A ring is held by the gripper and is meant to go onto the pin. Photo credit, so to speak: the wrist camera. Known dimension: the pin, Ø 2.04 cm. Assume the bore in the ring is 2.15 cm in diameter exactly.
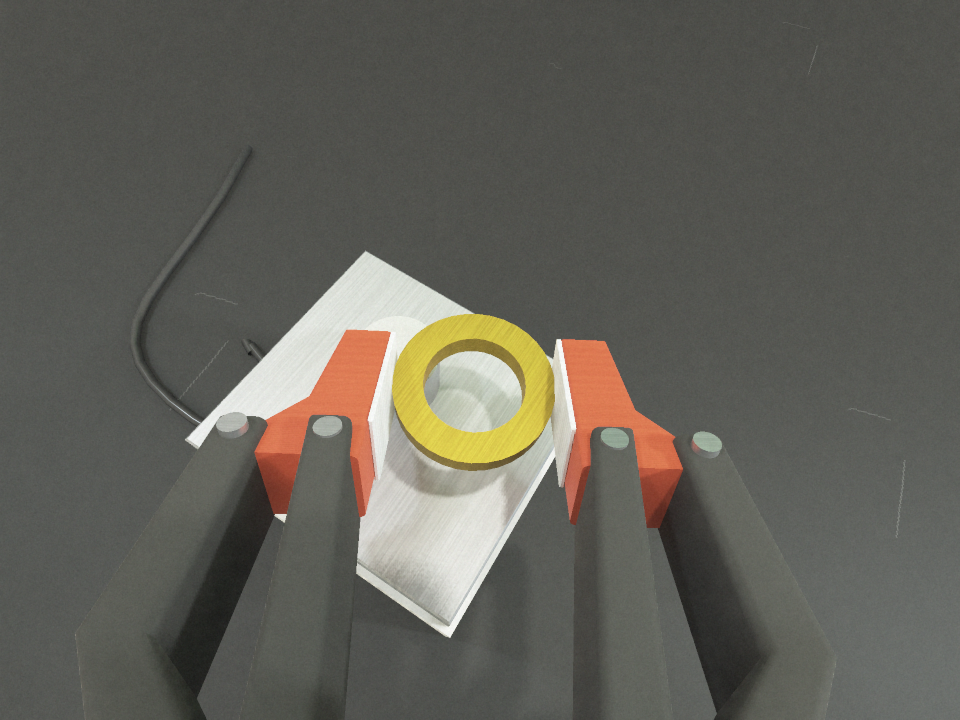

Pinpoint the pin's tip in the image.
[397, 352]

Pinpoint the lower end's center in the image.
[473, 394]

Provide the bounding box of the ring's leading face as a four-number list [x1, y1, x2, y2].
[394, 327, 549, 471]

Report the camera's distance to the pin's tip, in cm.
13.0 cm

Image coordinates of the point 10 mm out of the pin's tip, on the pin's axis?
[394, 331]

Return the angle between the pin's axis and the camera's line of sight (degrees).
28 degrees

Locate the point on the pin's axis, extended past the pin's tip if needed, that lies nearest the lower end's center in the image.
[395, 337]

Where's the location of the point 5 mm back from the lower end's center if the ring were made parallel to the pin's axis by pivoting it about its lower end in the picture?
[474, 385]

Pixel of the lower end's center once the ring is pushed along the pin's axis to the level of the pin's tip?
[471, 407]

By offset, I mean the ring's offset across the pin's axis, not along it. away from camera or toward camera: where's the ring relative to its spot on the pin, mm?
toward camera, 14.4 mm

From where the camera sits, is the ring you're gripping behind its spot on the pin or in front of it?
In front
